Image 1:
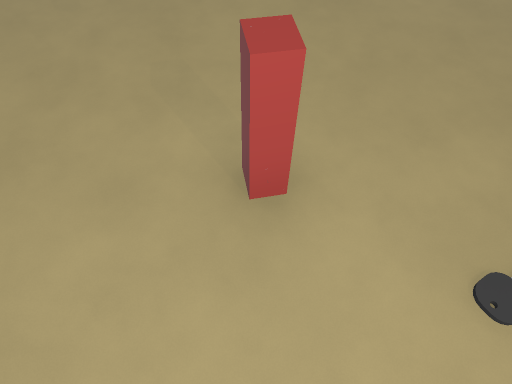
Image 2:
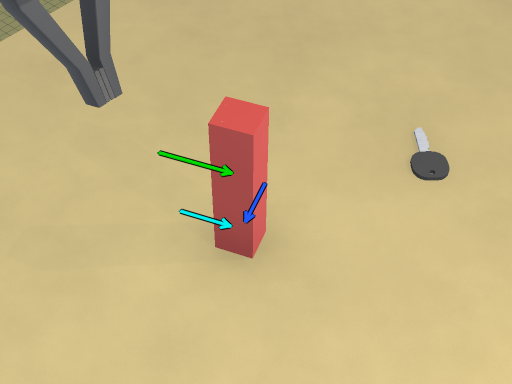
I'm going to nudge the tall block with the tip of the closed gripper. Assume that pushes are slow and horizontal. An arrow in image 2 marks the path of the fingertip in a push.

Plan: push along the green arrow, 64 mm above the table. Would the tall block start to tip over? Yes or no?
Yes
